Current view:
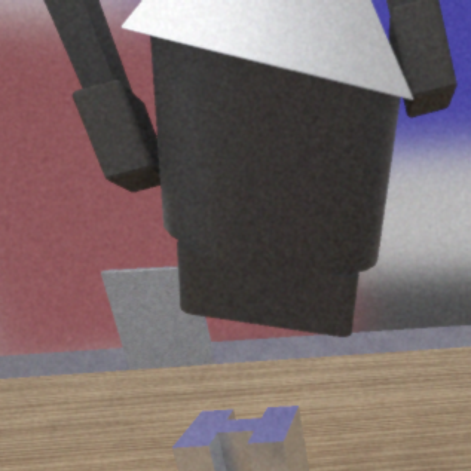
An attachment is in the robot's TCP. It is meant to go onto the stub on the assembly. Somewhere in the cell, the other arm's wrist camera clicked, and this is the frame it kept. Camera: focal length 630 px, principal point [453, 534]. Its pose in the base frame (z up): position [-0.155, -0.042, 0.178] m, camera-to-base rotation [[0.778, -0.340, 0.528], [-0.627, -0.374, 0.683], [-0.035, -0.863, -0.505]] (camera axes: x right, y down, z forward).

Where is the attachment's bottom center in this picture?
[274, 294]

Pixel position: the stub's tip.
[240, 425]

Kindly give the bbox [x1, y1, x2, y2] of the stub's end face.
[172, 405, 298, 447]

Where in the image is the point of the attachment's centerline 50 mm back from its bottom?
[285, 8]

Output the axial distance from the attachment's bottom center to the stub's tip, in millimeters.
28.3 mm

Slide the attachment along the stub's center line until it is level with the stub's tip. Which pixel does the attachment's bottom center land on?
[294, 416]

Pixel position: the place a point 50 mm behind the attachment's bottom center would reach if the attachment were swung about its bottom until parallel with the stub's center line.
[225, 4]

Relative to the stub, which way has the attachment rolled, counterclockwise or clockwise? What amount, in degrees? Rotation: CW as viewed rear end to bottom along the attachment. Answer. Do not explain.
Counterclockwise, 4.5°

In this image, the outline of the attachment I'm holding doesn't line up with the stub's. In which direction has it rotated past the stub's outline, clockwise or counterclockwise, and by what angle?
Counterclockwise, 4.5°.

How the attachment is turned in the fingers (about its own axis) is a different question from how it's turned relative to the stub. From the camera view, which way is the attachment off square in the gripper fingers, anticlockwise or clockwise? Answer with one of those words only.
clockwise

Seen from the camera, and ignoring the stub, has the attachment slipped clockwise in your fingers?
Yes

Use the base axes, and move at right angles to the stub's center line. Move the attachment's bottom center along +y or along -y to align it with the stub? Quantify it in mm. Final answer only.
+y, 3.6 mm

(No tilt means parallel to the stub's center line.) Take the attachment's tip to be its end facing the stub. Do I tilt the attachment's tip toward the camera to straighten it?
Yes.

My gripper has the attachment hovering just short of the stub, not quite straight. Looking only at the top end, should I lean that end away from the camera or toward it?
Away from the camera.

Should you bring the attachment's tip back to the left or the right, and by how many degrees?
The right, 10.7°

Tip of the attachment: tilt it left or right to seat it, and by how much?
Right by 10.7°

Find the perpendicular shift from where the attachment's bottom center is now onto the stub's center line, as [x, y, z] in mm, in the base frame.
[-12.6, 3.6, 0.0]

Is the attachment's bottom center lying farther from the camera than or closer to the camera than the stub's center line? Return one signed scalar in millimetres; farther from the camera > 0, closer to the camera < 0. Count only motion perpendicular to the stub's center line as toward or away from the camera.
1.2

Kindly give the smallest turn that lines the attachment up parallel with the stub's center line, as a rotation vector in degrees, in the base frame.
[-17, -5, 0]

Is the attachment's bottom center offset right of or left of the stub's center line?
Right

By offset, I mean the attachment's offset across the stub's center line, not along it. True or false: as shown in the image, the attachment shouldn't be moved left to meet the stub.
False

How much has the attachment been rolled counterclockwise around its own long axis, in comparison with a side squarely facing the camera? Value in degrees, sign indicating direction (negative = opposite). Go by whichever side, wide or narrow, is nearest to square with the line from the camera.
-3.4
